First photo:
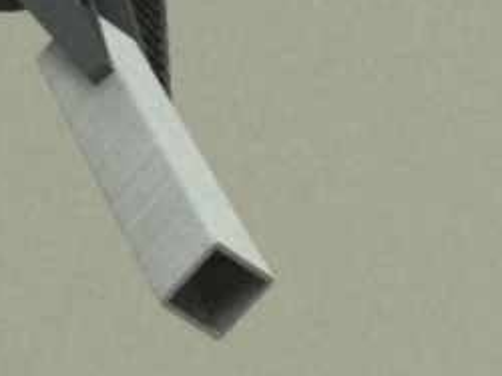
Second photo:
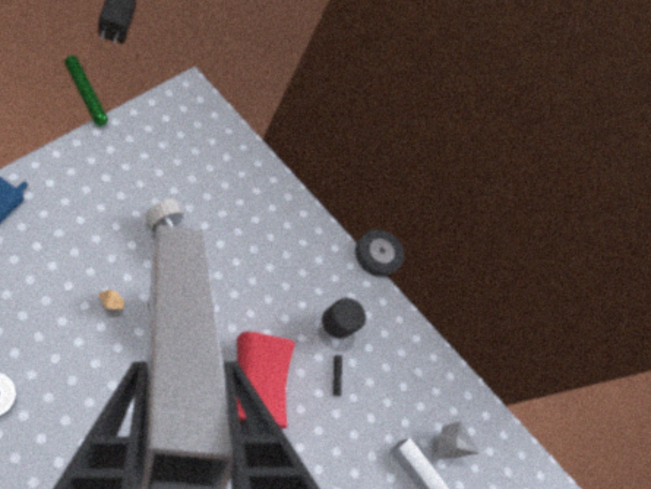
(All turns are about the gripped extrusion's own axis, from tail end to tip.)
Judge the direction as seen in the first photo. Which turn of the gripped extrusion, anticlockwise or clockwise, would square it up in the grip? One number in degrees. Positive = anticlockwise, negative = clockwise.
-9
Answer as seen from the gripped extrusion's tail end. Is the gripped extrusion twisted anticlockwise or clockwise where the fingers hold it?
clockwise
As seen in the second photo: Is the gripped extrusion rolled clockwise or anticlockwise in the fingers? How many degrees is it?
clockwise, 9 degrees
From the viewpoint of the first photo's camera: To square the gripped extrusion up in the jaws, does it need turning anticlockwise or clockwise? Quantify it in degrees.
clockwise, 9 degrees
